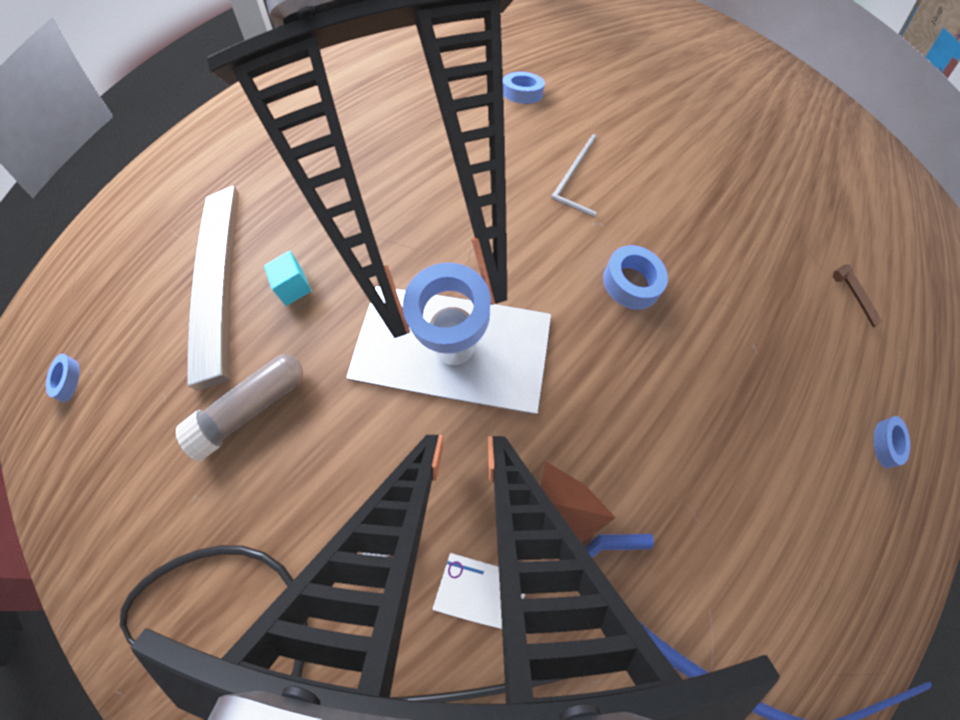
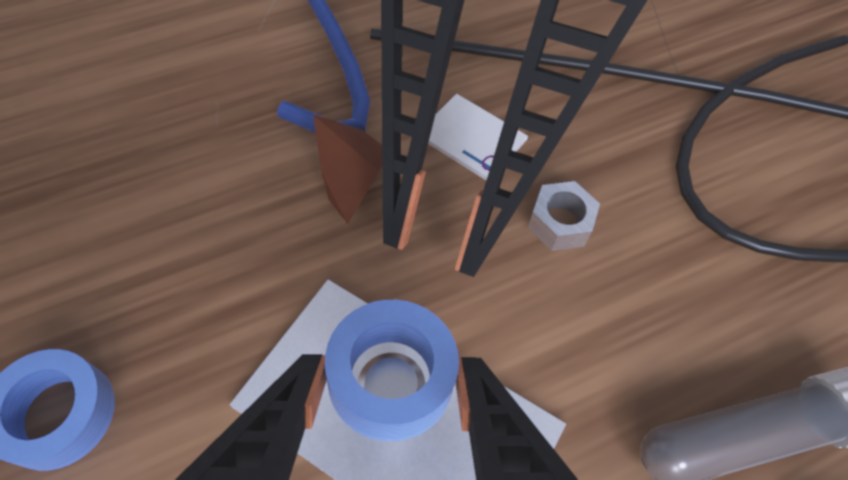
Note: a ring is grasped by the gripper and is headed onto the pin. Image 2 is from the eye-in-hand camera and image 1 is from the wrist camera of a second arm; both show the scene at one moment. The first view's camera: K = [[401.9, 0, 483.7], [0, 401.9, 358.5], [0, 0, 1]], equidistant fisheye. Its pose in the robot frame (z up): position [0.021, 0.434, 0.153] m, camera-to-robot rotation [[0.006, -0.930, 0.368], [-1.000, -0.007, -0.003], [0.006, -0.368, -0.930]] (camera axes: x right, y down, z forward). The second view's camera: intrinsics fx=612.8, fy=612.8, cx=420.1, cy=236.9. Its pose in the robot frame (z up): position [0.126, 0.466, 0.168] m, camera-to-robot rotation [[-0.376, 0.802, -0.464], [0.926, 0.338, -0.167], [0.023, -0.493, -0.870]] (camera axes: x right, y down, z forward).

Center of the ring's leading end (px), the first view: (449, 314)
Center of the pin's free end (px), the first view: (451, 323)
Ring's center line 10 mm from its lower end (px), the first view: (446, 303)
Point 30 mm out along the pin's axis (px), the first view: (444, 280)
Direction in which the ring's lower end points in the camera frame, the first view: [0.00, 0.26, 0.96]
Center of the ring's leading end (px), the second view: (390, 378)
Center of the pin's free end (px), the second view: (391, 383)
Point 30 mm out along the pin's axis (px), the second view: (388, 341)
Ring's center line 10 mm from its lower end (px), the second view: (392, 361)
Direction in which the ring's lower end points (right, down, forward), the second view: [-0.07, 0.57, 0.82]
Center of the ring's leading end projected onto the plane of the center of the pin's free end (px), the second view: (391, 385)
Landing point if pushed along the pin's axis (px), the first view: (450, 322)
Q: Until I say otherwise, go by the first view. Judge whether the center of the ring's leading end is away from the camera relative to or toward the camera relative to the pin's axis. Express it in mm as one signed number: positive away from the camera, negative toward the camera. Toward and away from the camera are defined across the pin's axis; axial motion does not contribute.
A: 0.7
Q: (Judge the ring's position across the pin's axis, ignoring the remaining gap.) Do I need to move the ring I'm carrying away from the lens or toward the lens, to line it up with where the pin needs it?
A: I need to move it toward the lens.
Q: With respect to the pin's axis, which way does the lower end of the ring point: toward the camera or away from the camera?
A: Away
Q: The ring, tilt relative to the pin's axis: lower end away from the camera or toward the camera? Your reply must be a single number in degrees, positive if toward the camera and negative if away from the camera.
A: -6.0
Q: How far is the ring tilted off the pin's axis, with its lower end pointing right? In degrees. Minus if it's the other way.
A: 1.6
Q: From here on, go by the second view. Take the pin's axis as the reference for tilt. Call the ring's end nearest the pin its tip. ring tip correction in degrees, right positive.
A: 3.3
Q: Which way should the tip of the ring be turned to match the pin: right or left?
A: Right
